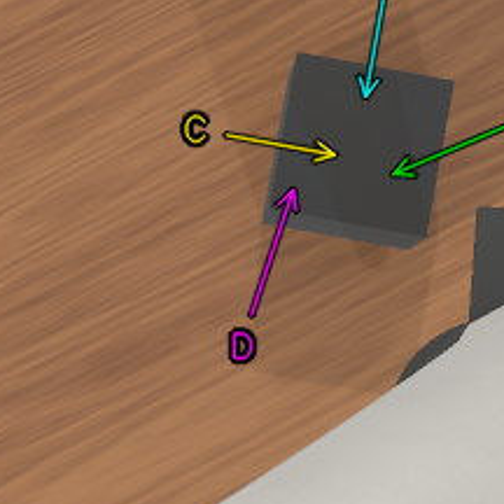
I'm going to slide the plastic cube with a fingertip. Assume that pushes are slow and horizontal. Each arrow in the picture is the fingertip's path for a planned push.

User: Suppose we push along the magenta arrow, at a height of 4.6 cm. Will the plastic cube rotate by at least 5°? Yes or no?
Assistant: Yes
